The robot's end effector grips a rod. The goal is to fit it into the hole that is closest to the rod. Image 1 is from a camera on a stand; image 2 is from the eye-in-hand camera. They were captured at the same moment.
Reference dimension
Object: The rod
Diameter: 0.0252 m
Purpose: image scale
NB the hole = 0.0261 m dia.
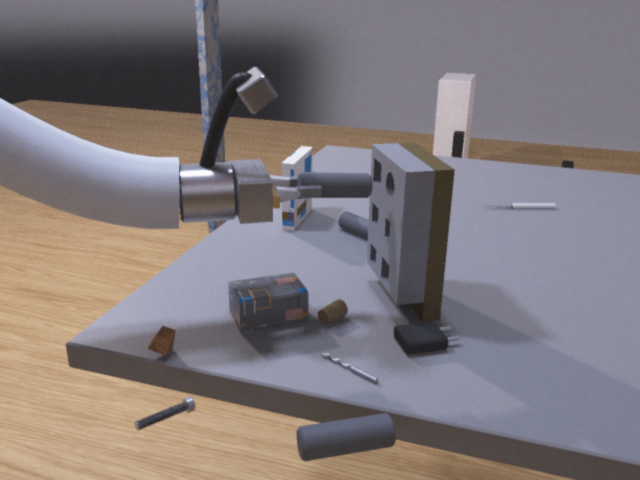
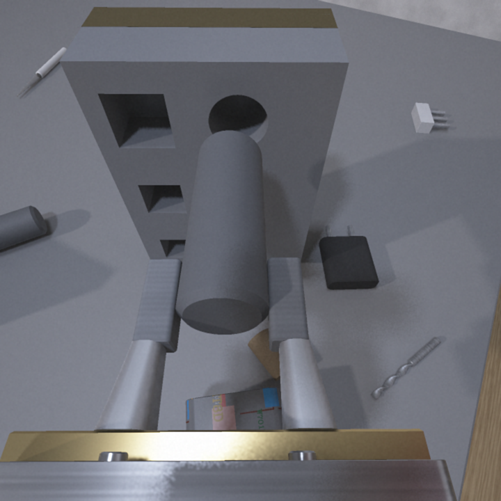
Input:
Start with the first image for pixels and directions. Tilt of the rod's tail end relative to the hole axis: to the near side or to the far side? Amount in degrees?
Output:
near side, 1°
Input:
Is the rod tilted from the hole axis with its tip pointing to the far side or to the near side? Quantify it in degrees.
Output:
far side, 1°
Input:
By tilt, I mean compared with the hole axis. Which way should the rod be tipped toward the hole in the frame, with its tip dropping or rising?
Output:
rising
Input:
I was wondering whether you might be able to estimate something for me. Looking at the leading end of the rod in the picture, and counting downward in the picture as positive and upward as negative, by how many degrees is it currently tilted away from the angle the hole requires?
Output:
+4°
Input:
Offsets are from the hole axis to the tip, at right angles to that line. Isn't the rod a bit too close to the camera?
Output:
No
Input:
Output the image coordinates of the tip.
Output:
[369, 185]
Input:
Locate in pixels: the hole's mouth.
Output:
[390, 185]
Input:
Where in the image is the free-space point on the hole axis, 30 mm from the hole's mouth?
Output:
[361, 186]
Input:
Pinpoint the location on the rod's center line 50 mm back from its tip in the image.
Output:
[320, 185]
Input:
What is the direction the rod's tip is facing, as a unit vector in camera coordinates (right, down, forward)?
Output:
[0.97, -0.01, 0.24]
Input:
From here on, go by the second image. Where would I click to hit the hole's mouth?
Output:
[238, 123]
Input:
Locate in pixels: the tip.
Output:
[230, 156]
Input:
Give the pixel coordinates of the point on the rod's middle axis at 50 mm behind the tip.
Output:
[225, 254]
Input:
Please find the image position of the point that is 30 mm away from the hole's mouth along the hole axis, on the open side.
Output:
[236, 170]
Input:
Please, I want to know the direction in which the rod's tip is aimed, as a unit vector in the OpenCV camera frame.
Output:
[-0.01, -0.79, 0.62]
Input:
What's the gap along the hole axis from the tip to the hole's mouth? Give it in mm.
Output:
21.2 mm
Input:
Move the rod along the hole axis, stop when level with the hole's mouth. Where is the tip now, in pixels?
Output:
[232, 124]
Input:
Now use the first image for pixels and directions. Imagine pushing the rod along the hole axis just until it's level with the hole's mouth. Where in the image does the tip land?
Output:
[389, 184]
